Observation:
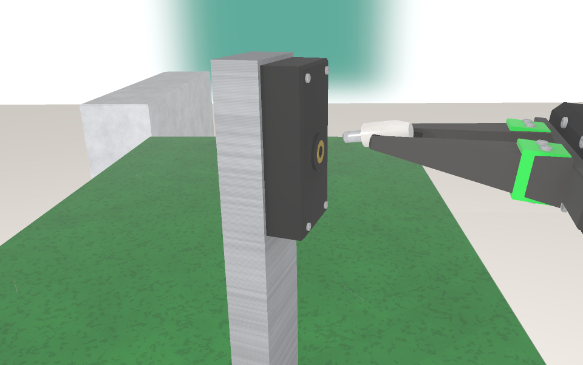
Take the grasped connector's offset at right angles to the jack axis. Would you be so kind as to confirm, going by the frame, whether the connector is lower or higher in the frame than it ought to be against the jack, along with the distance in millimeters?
Higher, 7.9 mm
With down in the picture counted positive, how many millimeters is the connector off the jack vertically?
-7.9 mm
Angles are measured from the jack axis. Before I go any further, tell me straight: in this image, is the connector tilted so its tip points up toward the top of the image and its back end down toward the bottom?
No
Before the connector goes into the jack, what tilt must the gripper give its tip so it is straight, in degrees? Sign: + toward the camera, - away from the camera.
+11°
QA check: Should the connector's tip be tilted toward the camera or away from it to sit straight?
The tip should be tilted 11° toward the camera.
